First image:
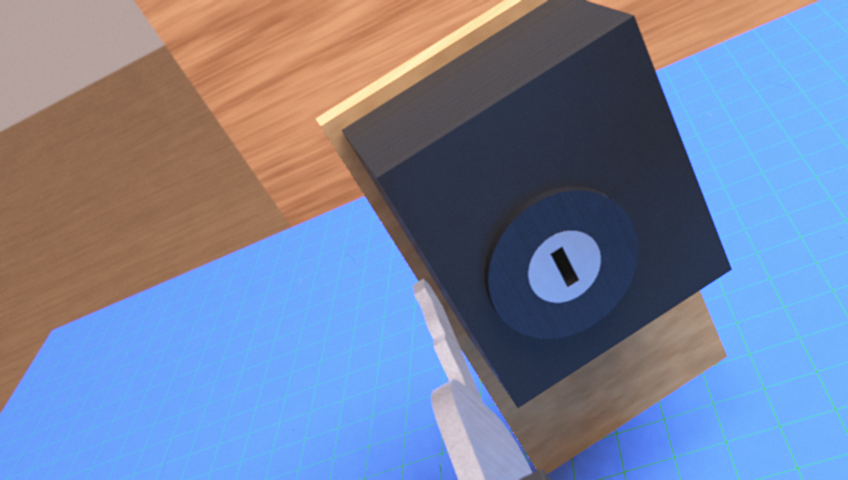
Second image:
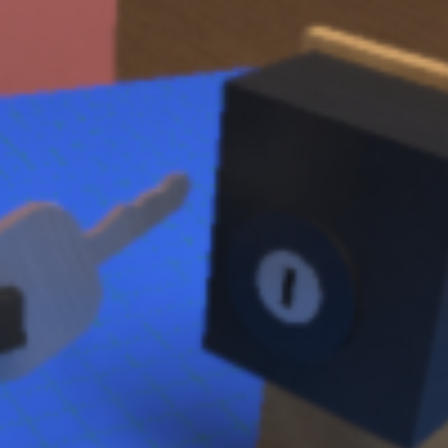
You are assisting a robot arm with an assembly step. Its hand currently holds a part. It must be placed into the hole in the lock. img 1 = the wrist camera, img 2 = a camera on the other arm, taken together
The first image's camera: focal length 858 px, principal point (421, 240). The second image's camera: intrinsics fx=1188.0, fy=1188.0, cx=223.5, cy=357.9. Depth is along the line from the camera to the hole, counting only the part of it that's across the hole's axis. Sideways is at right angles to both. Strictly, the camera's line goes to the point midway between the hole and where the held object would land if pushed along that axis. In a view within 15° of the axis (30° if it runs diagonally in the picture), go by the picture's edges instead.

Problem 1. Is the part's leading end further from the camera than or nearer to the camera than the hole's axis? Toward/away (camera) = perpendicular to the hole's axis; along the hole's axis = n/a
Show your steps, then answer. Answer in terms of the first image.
The first image: leading end at (421, 285), hole at (564, 267)
The second image: leading end at (186, 178), hole at (288, 287)
Let g be the gap along the axis, d the offset away from the first image's camera, and s the offset to the right in the first image
s ≈ -20.1 mm
In the first image it looks -14.3 mm out along the axis: 0.59 g + 0.8 d + 0.09 s = -14.3
In the second image it looks -25.9 mm across the axis (down is positive): 0.81 d + 0.58 s = -25.9
Solving: g = 2.7 mm, d = -17.6 mm
Answer: Nearer
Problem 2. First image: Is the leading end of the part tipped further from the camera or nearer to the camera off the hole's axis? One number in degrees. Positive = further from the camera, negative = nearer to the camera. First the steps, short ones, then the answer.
Leading end at (421, 285)
30 mm back along its center line: (485, 442)
If it were straight, that would be at (486, 384)
The difference has a component of 53.5 px further from the camera
At about 5.84 px/mm, that's 53.5 / 5.84 = 9.2 mm
Its tail end leans asin(9.2 / 30) = 18° that way, so its leading end points nearer to the camera
Answer: -18
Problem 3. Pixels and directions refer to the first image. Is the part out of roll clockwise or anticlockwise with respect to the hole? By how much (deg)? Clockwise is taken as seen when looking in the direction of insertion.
Anticlockwise, 6°
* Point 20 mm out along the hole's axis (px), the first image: (621, 321)
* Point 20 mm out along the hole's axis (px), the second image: (217, 328)
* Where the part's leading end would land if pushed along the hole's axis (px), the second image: (195, 175)
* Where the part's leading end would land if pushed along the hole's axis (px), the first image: (416, 278)
